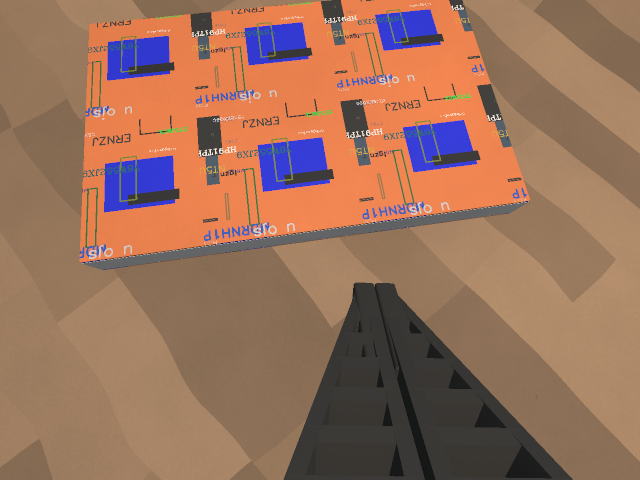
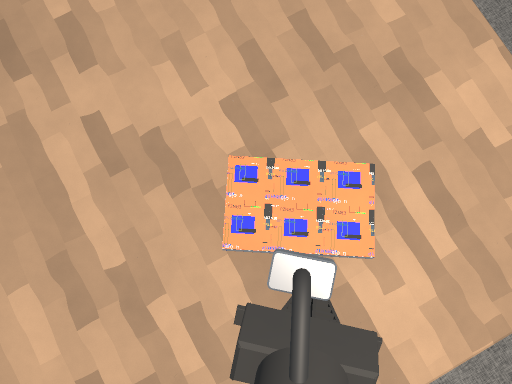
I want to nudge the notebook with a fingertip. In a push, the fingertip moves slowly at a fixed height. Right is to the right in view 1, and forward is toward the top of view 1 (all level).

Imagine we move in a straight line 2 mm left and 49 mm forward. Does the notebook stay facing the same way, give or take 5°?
No.
